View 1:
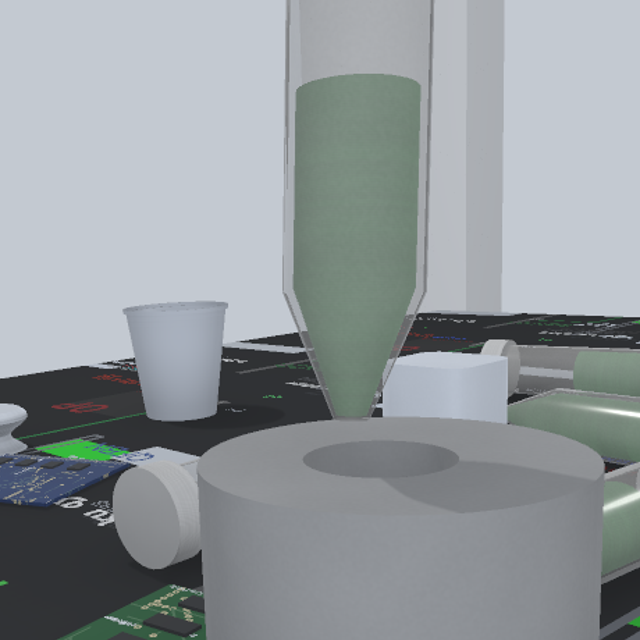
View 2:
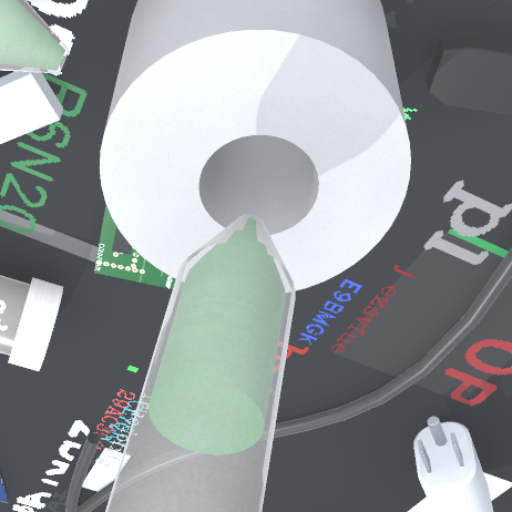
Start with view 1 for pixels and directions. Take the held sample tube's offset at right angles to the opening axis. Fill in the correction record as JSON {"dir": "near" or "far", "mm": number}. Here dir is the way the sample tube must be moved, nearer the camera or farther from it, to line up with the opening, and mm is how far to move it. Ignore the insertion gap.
{"dir": "near", "mm": 3}
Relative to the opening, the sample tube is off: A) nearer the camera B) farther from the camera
B
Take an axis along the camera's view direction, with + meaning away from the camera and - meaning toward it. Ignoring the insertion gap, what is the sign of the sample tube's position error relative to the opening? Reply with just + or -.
+
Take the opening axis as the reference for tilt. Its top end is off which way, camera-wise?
Away from the camera.
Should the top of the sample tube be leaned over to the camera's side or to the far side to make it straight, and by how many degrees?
To the camera's side, 7 degrees.
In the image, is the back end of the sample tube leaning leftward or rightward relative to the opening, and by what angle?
Rightward, 2°
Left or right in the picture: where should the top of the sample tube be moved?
Left
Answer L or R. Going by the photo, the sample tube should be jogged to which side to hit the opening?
R
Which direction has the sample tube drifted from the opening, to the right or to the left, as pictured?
It has drifted to the left.
